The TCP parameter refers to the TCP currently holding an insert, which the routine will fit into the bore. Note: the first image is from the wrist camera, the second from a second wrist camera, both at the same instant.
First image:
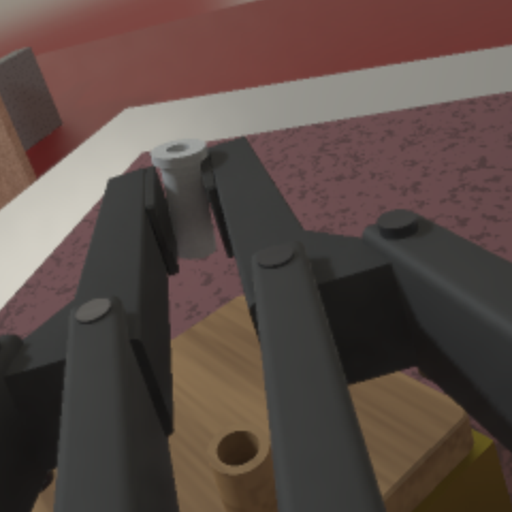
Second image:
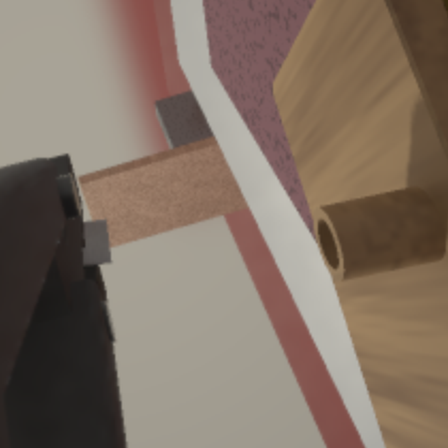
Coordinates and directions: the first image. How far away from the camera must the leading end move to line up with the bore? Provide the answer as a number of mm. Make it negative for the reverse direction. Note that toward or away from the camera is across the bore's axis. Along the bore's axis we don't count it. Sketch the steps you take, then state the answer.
The first image: leading end at (196, 249), bore at (238, 447)
The second image: leading end at (109, 240), bore at (327, 243)
Let g be the gap along the axis, d the offset away from the first image's camera, and s the offset to the right in the first image
s ≈ 3.9 mm
In the first image it looks 35.0 mm out along the axis: 0.75 g + 0.66 d - 0.01 s = 35.0
In the second image it looks 36.8 mm out along the axis: 0.96 g + 0.25 d - 0.11 s = 36.8
Solving: g = 35.4 mm, d = 12.8 mm
Answer: -12.8

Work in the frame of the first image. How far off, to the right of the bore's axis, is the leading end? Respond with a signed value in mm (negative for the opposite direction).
+3.9
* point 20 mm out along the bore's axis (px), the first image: (210, 359)
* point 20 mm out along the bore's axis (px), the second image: (207, 269)
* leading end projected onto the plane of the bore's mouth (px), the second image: (297, 200)
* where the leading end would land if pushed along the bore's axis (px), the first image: (242, 397)
